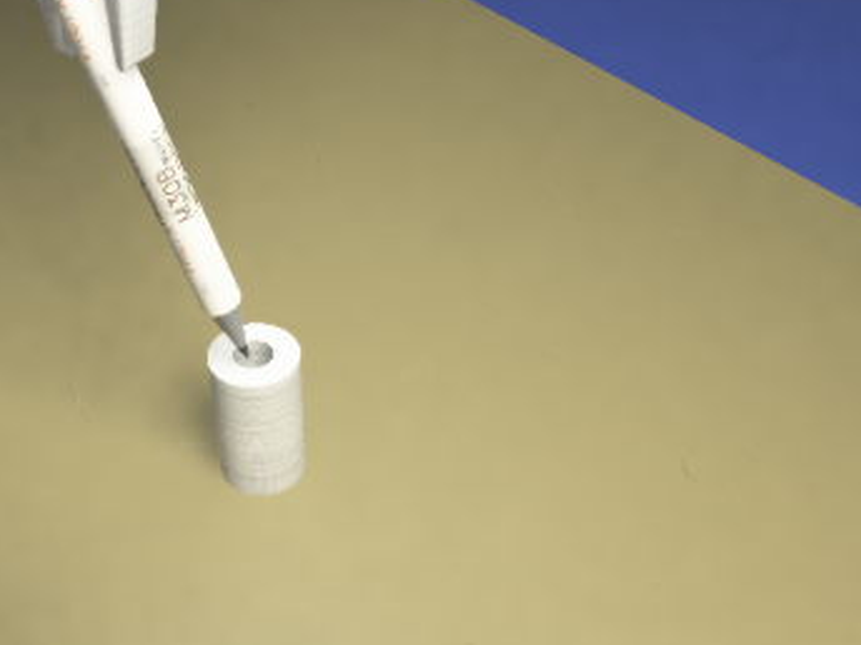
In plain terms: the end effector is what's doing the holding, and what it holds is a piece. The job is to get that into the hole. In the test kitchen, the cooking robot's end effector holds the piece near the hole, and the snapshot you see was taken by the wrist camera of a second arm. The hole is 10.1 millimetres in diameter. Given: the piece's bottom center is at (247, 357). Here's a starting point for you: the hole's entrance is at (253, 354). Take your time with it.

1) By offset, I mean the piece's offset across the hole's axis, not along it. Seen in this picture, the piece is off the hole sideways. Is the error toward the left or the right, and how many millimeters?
Toward the left, 1.4 mm

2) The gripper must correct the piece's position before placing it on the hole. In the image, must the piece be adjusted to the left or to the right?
To the right

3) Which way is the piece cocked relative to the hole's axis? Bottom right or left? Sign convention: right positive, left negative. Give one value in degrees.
16

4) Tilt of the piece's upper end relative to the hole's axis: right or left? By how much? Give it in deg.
left, 16°

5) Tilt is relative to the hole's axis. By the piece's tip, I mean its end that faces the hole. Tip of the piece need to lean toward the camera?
No

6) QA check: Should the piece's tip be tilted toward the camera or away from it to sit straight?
The tip should be tilted 2° away from the camera.

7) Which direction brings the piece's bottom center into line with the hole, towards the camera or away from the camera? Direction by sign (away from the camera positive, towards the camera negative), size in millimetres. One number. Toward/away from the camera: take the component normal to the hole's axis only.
7.7

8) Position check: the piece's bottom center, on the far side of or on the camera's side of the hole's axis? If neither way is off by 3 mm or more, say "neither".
camera's side

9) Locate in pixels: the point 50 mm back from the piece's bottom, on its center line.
(164, 181)

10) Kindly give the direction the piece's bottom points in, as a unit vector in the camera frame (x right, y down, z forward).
[0.35, 0.74, 0.58]

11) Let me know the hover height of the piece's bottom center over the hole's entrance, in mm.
6.2 mm

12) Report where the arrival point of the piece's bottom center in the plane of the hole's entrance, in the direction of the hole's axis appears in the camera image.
(249, 377)

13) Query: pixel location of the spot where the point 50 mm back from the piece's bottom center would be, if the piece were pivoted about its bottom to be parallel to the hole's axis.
(231, 171)

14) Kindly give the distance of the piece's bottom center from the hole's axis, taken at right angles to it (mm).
7.8 mm
